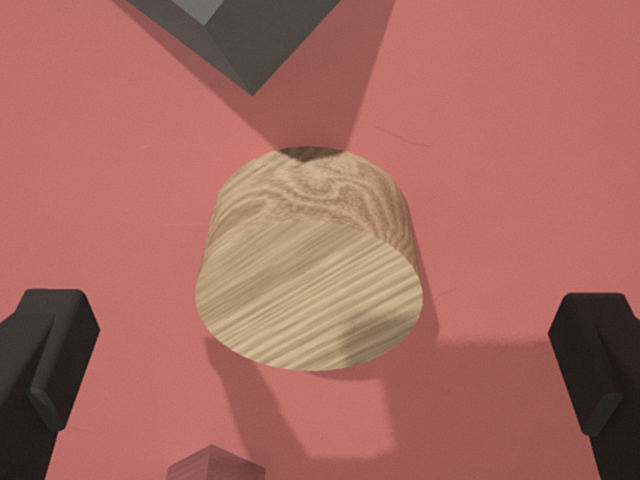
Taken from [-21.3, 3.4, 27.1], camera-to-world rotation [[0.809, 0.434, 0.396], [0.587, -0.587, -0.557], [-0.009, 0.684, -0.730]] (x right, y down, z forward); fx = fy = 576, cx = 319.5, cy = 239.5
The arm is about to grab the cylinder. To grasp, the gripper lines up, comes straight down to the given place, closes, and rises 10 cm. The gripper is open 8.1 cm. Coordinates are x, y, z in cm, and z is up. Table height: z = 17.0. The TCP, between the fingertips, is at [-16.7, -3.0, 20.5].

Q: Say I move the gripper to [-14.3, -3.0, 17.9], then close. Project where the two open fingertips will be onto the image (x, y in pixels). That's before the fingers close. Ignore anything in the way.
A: [228, 261] and [588, 263]

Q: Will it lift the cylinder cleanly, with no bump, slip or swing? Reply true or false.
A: false

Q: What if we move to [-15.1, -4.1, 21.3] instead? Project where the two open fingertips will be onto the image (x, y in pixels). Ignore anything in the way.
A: [141, 402] and [570, 405]
